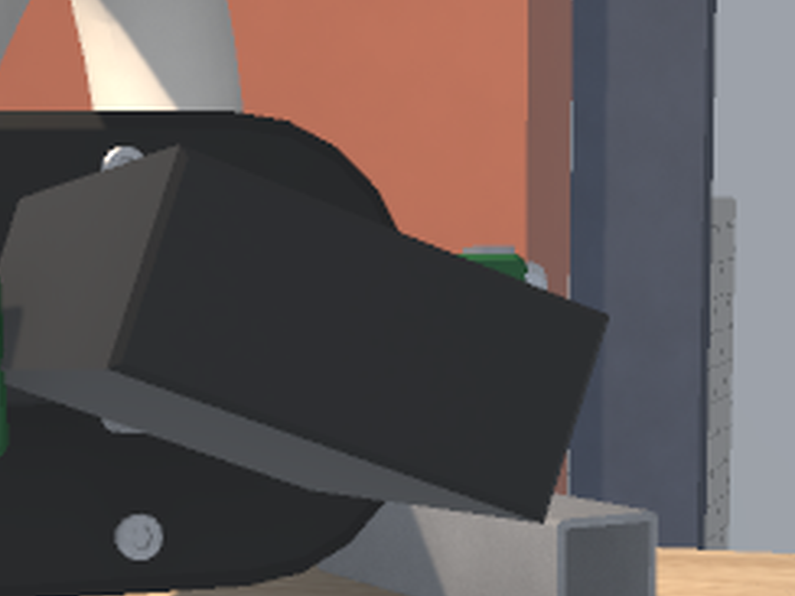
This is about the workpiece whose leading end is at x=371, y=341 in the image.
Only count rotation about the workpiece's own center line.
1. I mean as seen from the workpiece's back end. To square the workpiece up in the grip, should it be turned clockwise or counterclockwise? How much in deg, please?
Clockwise, 21°
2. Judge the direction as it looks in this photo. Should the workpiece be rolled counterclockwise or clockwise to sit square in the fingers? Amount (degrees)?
Counterclockwise, 21°
